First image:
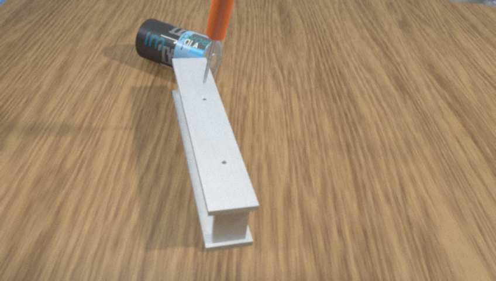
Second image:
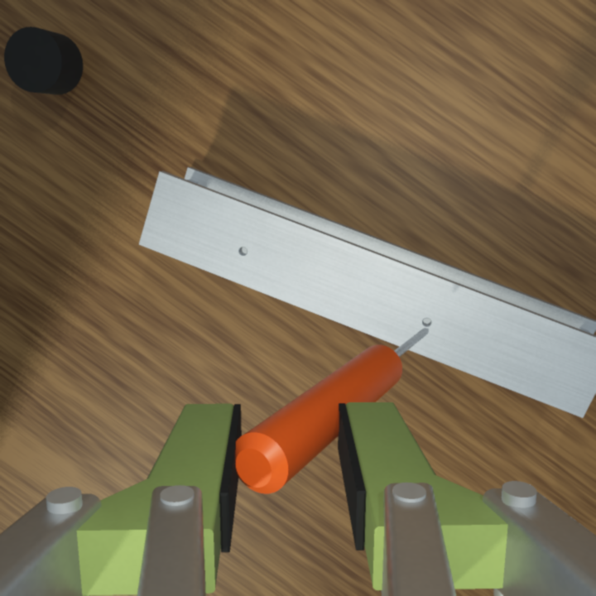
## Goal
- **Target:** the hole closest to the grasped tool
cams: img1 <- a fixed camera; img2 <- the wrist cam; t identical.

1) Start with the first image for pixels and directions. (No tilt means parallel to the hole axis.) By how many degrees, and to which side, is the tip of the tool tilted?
7° to the left
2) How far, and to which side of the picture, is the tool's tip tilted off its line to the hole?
7° to the left
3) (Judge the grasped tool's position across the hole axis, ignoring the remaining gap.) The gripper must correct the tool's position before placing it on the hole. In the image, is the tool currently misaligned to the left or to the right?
To the left
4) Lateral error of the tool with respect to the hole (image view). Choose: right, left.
Left
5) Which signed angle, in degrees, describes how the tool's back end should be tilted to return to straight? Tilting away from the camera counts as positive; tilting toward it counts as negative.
+14°
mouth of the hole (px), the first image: [204, 98]
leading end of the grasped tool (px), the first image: [203, 84]
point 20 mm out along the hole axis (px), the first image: [205, 70]
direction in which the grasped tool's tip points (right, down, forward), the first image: [-0.24, 0.59, 0.77]
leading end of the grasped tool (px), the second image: [428, 328]
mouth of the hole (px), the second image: [426, 322]
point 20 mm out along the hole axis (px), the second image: [426, 341]
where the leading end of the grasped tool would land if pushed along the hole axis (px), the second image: [428, 319]
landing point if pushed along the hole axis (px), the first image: [203, 98]
